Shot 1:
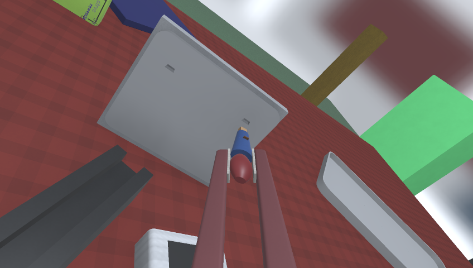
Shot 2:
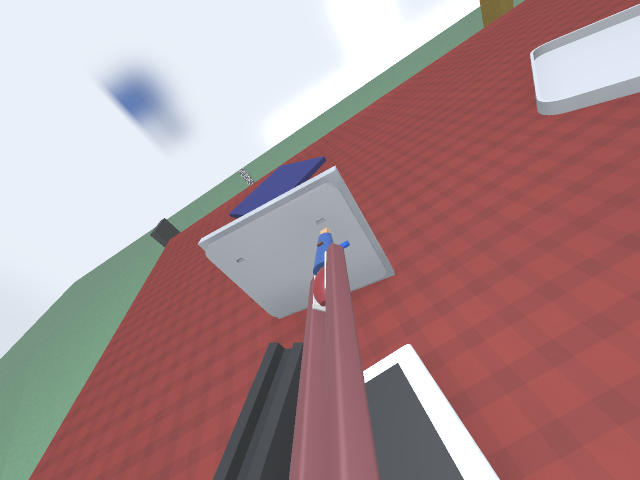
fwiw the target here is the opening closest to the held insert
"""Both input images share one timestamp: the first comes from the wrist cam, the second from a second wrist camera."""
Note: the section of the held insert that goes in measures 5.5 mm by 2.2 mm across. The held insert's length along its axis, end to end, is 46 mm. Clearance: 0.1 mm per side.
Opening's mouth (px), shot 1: [246, 121]
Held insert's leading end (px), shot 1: [243, 129]
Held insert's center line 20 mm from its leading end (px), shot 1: [242, 148]
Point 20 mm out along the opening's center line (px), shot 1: [247, 138]
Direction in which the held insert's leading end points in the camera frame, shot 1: [0.05, -0.55, 0.83]
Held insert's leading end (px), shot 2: [324, 230]
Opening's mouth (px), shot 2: [320, 221]
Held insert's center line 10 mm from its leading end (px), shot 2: [325, 242]
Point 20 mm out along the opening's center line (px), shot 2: [320, 244]
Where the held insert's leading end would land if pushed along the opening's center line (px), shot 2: [324, 225]
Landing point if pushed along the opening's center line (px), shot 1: [242, 125]

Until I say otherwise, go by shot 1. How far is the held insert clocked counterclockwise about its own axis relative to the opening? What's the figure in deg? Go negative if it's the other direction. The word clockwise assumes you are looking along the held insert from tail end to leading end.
8

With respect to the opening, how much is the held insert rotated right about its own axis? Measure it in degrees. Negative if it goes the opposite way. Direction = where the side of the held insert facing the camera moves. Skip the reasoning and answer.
-8

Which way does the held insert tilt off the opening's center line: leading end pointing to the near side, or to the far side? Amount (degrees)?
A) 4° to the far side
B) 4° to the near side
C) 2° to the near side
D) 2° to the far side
C

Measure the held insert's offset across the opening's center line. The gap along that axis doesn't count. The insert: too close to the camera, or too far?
Too far
